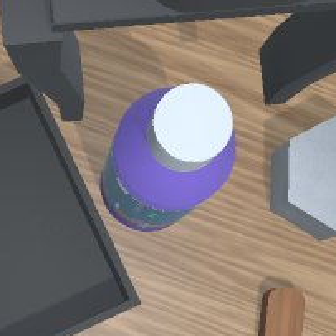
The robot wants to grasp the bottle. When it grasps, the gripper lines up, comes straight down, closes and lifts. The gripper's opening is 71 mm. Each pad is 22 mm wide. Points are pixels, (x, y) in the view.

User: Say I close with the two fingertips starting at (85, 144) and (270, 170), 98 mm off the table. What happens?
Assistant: It's held firmly, and lifts cleanly.
